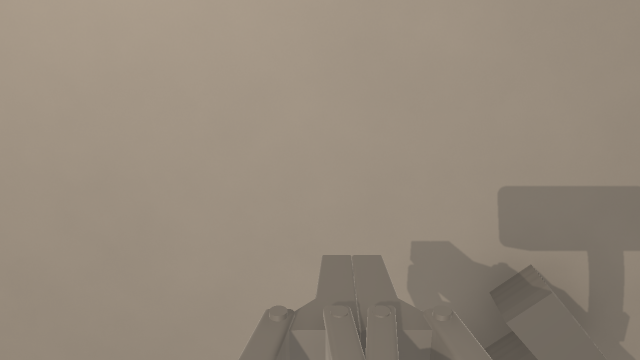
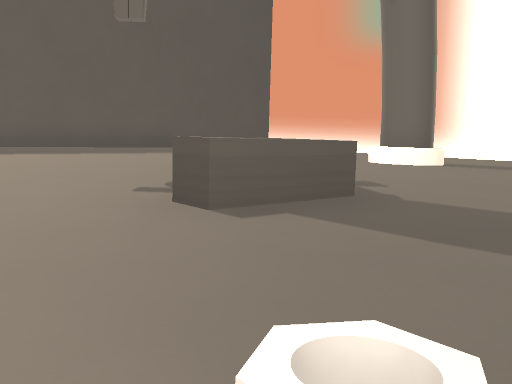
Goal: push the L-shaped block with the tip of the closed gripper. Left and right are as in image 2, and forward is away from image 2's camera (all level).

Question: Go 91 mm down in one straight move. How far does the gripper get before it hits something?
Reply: All the way
